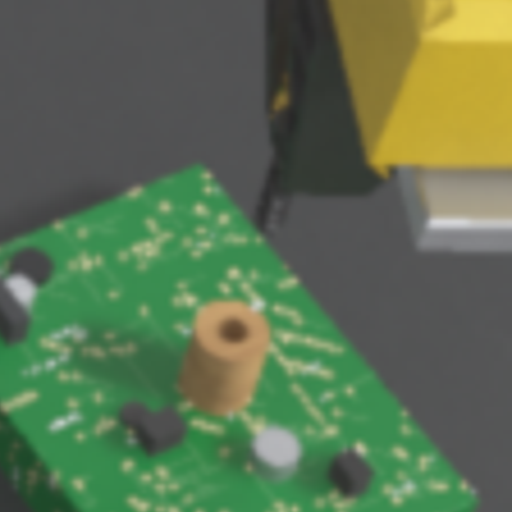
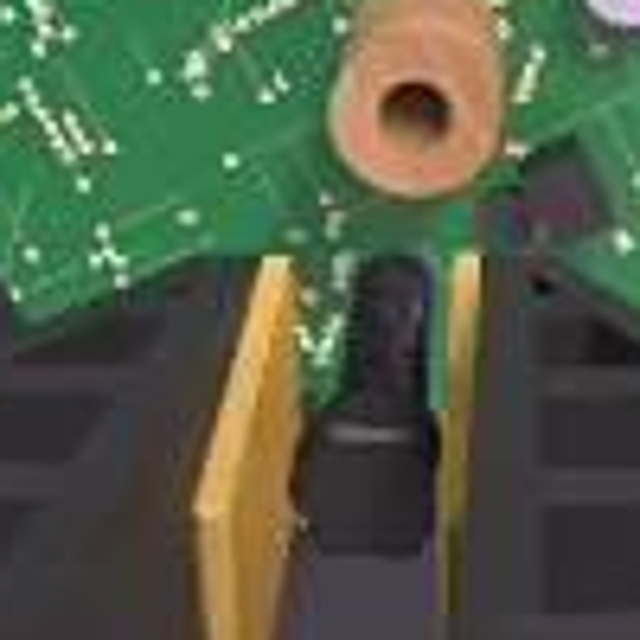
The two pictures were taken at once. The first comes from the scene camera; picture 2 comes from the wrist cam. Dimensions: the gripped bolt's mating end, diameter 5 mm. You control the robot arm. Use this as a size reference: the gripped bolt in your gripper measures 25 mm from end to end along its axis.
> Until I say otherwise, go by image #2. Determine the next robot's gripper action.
It's lined up and straight, so guide it straight in.
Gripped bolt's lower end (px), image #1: (267,223)
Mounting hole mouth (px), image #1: (232,330)
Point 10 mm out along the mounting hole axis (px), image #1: (244,293)
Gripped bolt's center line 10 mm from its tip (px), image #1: (280,183)
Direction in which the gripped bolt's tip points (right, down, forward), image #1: [-0.07, 0.61, 0.79]
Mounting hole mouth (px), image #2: (414,116)
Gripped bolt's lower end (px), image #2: (395,284)
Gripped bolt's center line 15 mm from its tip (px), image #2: (381,404)
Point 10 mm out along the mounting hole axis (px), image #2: (408,169)
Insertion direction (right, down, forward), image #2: [0.02, -0.29, 0.96]
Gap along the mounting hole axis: 0.028 m
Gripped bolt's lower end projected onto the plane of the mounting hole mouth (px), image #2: (415,114)
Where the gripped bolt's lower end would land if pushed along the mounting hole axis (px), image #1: (233,330)
